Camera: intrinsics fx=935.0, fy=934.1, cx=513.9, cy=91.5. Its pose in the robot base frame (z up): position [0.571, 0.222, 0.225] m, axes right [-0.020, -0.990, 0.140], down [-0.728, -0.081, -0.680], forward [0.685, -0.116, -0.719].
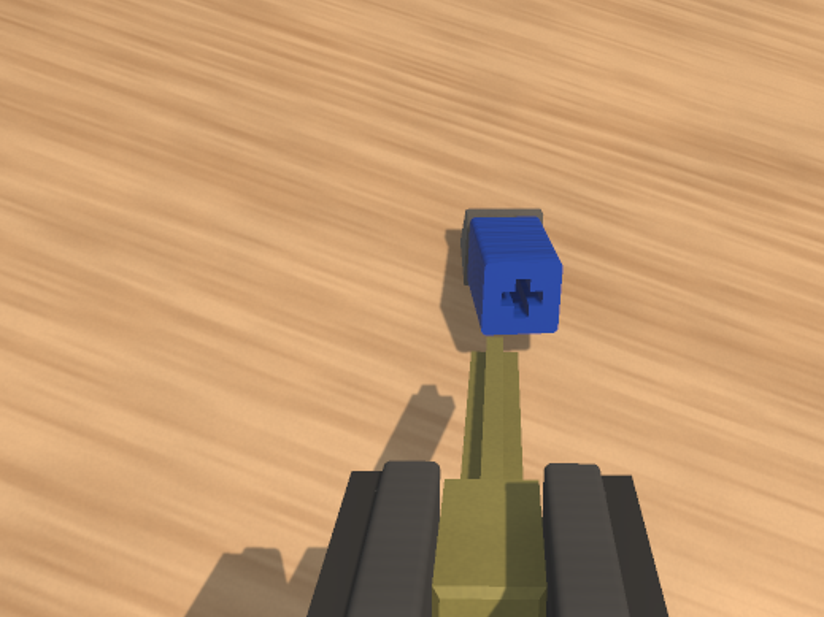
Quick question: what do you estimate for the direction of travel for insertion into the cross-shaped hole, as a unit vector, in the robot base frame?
[0.84, 0.08, -0.53]

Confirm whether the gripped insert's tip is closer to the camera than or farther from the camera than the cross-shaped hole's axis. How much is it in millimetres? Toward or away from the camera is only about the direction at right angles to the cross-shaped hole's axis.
3.2 mm closer

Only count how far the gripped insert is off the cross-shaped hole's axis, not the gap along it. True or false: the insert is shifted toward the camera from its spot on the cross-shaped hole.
True

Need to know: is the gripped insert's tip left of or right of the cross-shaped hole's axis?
Left

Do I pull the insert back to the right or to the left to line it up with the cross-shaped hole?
right

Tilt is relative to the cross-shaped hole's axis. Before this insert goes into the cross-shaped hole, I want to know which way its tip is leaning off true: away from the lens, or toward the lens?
Away from the lens

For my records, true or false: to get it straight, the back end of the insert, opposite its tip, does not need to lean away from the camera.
False

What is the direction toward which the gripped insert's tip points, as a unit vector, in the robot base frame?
[0.77, -0.09, -0.64]

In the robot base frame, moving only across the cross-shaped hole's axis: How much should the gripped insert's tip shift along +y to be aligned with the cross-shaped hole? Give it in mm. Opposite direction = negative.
-10.8

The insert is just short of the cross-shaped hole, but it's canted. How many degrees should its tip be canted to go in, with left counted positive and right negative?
+6°

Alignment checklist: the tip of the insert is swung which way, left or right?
right

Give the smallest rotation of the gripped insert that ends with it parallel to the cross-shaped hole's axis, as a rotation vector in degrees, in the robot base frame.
[6, -7, 8]

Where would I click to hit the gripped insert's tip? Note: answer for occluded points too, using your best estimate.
(494, 359)

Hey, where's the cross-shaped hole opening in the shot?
(522, 298)

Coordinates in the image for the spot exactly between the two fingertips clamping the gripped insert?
(490, 550)

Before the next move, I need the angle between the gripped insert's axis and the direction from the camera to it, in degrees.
23

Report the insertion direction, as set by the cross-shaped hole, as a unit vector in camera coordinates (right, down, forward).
[-0.17, -0.26, 0.95]

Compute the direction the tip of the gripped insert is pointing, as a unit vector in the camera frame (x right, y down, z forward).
[-0.01, -0.12, 0.99]

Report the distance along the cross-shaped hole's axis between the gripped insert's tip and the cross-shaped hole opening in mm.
26.8 mm

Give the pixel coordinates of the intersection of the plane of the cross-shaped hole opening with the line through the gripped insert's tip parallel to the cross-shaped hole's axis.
(478, 301)

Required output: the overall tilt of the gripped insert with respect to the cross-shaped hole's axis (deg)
12
